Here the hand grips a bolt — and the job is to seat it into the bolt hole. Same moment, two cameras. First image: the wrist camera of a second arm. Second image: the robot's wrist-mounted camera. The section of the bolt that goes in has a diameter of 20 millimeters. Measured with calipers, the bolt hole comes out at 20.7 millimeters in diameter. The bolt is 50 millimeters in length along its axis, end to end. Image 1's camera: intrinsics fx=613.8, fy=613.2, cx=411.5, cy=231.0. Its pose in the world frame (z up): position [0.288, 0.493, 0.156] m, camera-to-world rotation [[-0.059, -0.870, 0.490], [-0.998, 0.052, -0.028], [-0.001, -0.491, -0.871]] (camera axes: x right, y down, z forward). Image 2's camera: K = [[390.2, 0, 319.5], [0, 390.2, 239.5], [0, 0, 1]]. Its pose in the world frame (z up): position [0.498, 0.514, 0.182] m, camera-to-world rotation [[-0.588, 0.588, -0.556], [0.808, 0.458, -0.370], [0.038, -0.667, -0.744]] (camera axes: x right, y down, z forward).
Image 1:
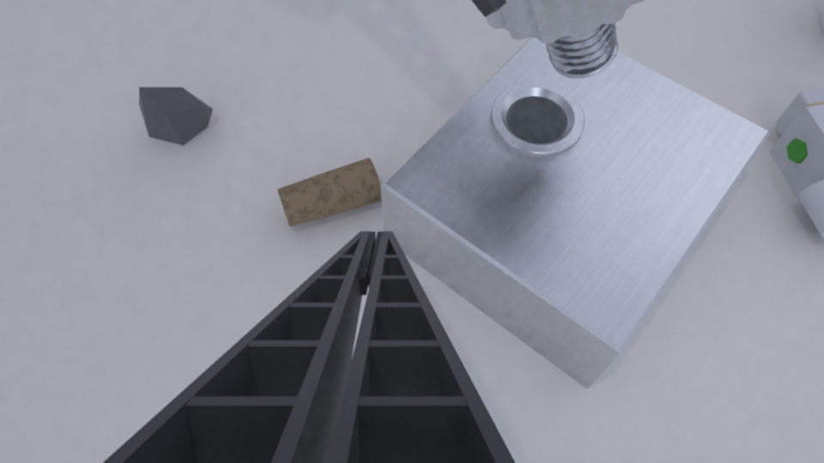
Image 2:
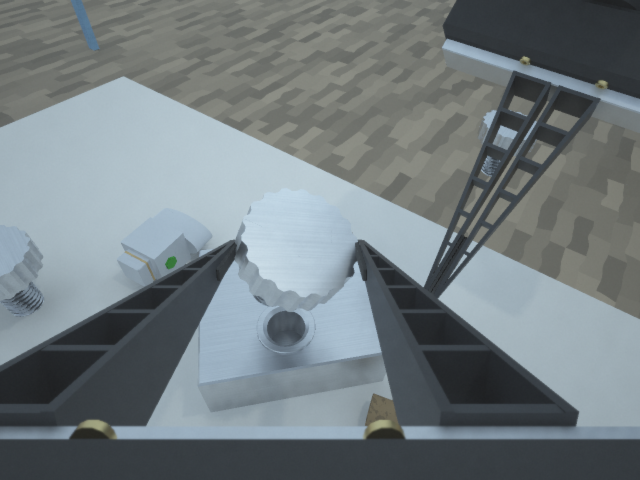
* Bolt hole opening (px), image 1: [537, 115]
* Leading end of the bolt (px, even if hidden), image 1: [583, 52]
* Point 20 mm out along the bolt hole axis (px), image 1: [549, 72]
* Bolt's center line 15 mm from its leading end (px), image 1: [576, 18]
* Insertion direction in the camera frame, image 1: [0.00, 0.49, 0.87]
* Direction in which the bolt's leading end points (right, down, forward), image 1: [0.37, 0.39, 0.84]
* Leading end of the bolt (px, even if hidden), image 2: [269, 288]
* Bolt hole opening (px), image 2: [286, 325]
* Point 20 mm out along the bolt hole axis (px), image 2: [285, 305]
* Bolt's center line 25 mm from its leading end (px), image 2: [284, 266]
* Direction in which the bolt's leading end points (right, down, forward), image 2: [-0.36, 0.48, 0.80]
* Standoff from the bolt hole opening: 27 mm
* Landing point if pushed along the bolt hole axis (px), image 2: [272, 317]
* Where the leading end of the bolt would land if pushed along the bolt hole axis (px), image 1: [563, 112]
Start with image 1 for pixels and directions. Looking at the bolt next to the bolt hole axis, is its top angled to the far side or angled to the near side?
Near side
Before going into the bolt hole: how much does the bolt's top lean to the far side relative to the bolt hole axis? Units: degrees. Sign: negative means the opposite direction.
-11
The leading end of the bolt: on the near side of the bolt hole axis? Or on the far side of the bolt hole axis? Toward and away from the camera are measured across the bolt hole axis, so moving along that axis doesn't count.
Far side
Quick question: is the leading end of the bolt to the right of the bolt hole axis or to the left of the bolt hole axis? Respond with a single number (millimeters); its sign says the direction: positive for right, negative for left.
8
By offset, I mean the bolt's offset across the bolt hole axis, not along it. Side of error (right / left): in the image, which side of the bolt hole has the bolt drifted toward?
Right
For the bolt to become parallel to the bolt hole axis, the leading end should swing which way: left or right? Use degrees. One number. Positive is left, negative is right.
19
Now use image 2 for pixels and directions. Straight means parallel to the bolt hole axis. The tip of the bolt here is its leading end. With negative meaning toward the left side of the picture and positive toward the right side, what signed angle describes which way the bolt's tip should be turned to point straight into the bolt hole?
+17°
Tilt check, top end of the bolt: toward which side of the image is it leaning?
Right
